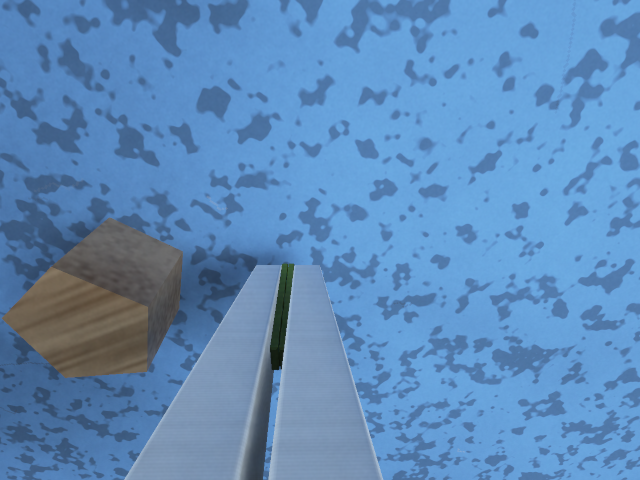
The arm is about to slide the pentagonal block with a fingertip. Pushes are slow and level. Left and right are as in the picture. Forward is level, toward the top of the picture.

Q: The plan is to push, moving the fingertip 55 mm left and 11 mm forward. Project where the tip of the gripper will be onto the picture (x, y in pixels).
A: [74, 237]

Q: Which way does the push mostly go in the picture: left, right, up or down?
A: left

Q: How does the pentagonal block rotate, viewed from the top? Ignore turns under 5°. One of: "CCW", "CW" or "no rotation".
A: CCW

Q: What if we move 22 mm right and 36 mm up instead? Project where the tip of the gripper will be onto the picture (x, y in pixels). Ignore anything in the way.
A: [391, 374]
